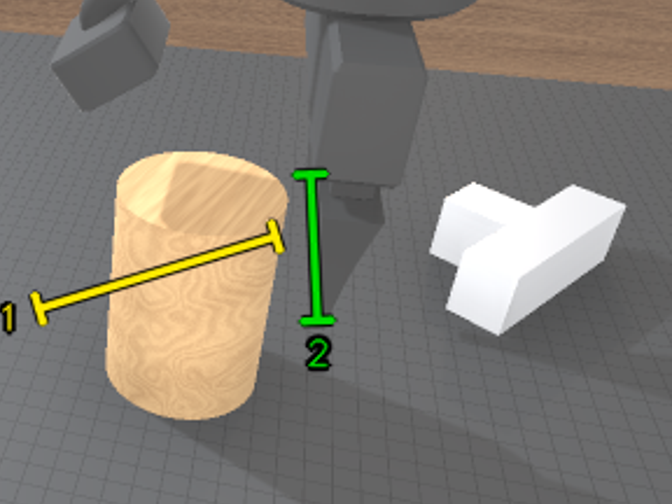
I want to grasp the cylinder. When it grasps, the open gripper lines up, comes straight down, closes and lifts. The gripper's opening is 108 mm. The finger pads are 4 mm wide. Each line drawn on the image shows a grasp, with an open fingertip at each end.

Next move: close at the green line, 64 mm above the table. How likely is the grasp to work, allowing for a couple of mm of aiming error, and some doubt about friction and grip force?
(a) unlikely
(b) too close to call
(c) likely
a
